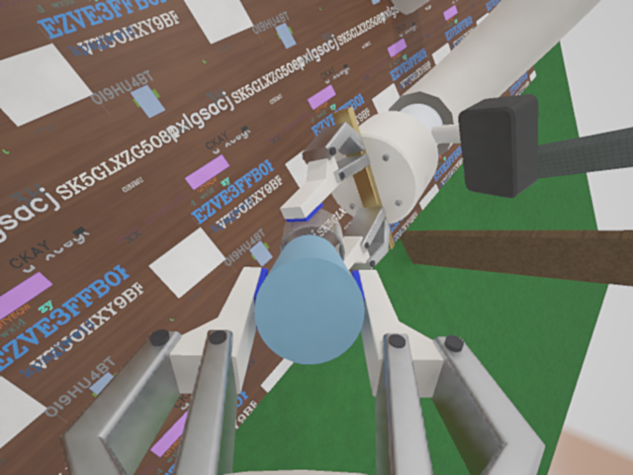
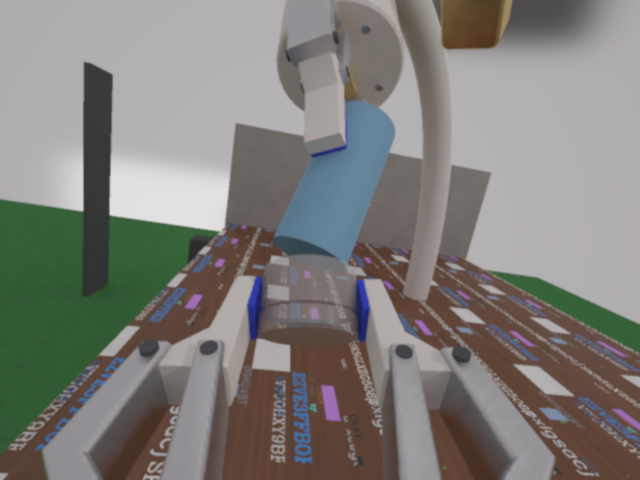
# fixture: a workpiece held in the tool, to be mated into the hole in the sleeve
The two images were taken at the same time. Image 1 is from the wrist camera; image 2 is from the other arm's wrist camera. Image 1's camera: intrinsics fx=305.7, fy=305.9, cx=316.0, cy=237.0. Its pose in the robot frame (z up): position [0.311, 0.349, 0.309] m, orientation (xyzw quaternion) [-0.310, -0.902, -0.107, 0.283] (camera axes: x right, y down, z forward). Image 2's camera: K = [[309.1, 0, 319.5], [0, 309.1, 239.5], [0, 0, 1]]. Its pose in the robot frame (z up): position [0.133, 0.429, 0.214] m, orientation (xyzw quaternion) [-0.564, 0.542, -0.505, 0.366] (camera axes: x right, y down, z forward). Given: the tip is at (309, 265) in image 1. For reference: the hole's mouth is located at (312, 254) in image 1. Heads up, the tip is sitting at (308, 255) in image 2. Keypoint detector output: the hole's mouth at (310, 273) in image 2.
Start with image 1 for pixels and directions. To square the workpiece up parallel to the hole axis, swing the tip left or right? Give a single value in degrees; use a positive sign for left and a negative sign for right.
-0.5
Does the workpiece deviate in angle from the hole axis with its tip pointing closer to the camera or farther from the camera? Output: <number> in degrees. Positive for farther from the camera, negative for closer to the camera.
22.2
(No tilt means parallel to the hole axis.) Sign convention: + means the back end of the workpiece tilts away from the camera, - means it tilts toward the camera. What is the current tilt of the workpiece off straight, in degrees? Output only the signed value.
-22.2
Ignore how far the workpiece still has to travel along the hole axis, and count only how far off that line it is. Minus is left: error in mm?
-1.5 mm
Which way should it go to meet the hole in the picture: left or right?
Right
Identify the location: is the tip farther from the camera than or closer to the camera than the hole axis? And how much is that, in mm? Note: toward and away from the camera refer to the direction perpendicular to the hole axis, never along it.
farther, 1.4 mm
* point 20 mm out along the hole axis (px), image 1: (312, 276)
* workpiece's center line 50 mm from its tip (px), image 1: (309, 293)
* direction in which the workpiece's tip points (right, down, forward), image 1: [-0.02, -0.10, 0.99]
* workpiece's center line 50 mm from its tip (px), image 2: (349, 158)
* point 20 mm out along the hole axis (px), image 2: (311, 229)
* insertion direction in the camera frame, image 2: [-0.01, 0.88, -0.48]
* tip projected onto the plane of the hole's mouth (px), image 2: (308, 275)
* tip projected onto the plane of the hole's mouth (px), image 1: (309, 256)
